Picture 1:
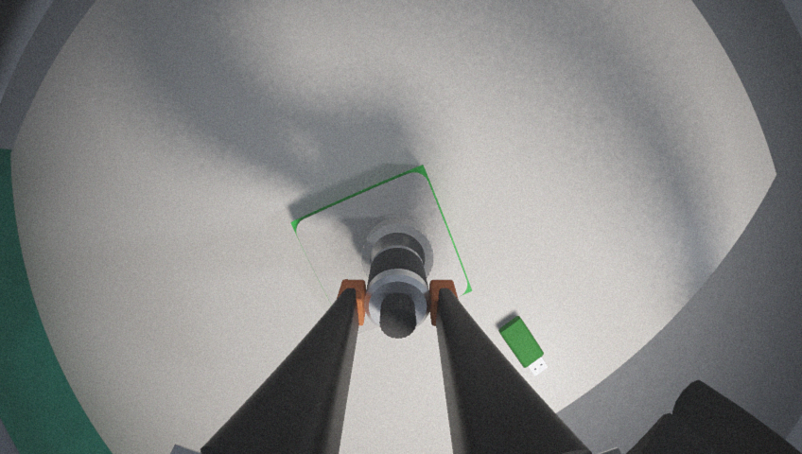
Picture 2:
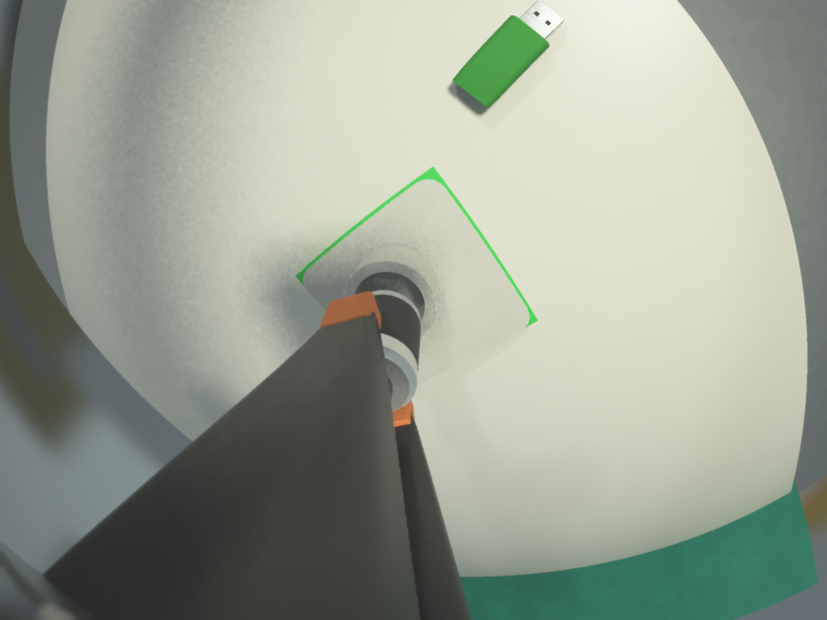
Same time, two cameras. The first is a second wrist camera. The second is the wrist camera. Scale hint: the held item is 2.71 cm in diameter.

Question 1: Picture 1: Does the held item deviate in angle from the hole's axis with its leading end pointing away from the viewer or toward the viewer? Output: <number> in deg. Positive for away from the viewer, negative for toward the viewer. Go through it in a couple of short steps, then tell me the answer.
If it were straight, the held item would be seen about 19° from end-on
It's seen about 23° from end-on
Its back end leans 23 - 19 = 4° away from the viewer, so its leading end points toward the viewer
Final answer: -4

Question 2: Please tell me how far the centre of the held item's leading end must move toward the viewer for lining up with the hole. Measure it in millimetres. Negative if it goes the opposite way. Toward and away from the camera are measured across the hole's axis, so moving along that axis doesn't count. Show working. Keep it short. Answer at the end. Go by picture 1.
Picture 1: leading end at [397, 268], hole at [397, 259]
Picture 2: leading end at [386, 319], hole at [388, 305]
Let g be the gap along the axis, d the offset away from picture 1's camera, and s the offset to the right in picture 1
s ≈ -0.1 mm
In picture 1 it looks 4.9 mm out along the axis: 0.3 g + 0.95 d = 4.9
In picture 2 it looks 5.6 mm out along the axis: 0.51 g - 0.48 d - 0.72 s = 5.6
Solving: g = 12.1 mm, d = 1.3 mm
Final answer: 1.3
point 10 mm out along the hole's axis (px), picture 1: [397, 265]
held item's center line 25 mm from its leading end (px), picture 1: [397, 291]
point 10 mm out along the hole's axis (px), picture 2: [384, 317]
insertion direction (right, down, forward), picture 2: [0.12, -0.49, 0.87]
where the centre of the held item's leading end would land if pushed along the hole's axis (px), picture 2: [391, 304]
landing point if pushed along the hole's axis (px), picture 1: [397, 261]

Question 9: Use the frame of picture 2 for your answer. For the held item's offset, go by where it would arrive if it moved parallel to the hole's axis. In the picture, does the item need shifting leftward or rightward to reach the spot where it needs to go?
It needs shifting leftward.

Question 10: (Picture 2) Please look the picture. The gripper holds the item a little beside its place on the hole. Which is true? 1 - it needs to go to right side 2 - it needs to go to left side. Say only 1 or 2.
2
